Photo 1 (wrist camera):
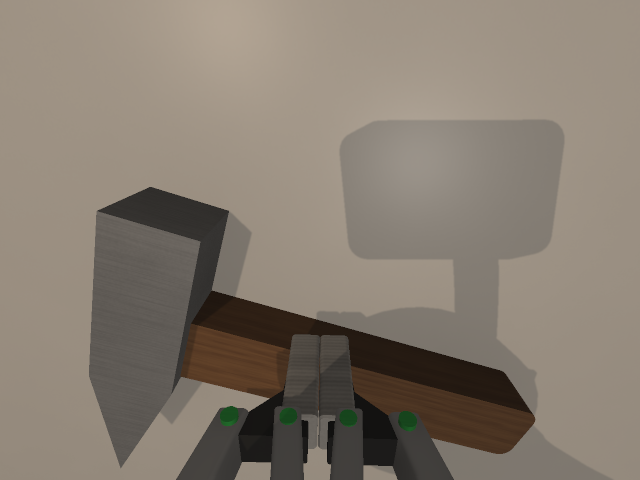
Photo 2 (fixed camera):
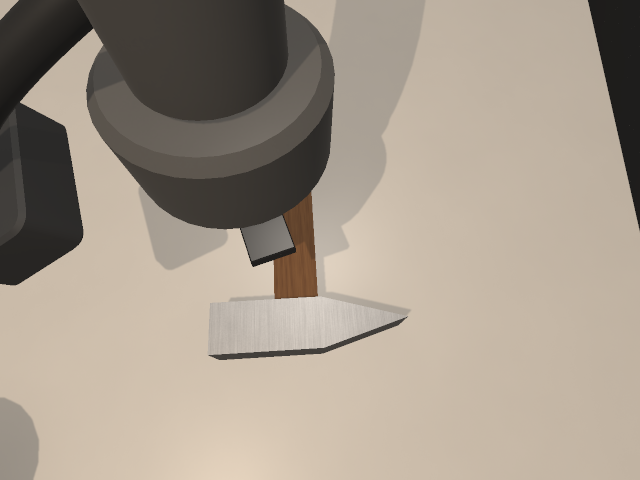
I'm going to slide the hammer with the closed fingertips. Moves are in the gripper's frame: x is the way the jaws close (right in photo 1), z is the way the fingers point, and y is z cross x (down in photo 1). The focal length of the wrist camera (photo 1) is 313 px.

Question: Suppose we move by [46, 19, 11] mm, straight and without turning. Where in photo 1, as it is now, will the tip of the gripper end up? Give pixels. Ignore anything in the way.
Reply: [428, 369]

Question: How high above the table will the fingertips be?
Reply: 15 mm

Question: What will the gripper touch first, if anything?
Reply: The hammer

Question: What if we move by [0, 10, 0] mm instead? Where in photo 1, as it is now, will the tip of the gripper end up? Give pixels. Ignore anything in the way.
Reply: [319, 369]

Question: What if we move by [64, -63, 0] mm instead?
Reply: [549, 180]

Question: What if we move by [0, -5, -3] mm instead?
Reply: [321, 345]

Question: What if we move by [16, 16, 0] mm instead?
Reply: [362, 384]
